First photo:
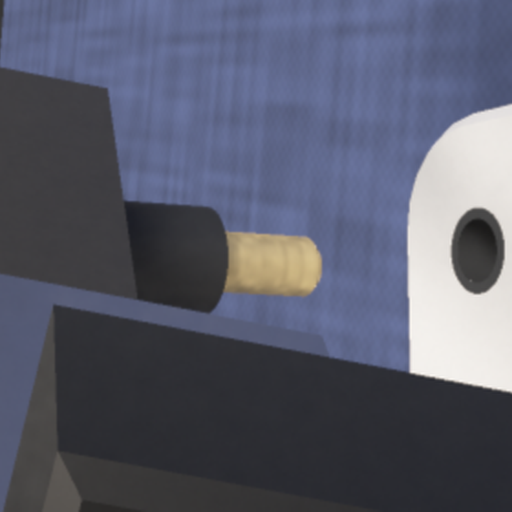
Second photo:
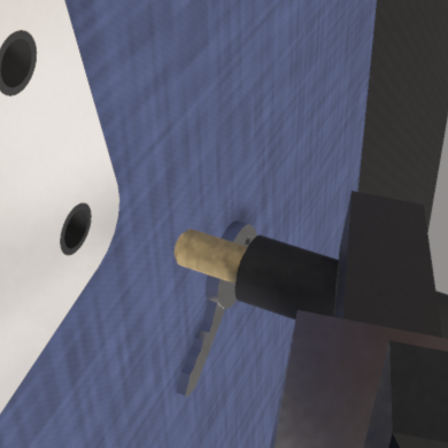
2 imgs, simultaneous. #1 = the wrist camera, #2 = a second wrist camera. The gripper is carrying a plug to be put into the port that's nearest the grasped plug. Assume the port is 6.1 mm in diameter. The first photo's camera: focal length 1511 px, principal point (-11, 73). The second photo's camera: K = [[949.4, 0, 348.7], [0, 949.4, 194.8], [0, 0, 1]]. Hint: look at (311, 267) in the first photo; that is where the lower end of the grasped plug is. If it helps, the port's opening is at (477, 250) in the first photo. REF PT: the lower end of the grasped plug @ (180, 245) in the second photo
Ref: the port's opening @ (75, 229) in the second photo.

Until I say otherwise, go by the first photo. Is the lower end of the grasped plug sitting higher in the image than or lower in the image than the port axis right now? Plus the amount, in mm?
Lower, 2.5 mm
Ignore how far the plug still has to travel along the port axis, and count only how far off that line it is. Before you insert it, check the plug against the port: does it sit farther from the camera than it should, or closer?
Farther
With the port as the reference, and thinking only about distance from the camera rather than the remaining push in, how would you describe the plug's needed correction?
Closer to the camera
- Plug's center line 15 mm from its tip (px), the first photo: (162, 258)
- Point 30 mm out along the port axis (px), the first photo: (191, 231)
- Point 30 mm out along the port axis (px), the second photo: (259, 289)
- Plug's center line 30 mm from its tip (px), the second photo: (375, 309)
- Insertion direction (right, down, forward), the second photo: [-0.93, -0.28, 0.22]
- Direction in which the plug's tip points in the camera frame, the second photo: [-0.93, -0.28, 0.22]
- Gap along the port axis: 17.0 mm
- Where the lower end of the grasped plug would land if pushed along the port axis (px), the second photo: (77, 211)
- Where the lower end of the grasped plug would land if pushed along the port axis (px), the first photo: (468, 276)
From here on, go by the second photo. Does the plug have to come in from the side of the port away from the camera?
No
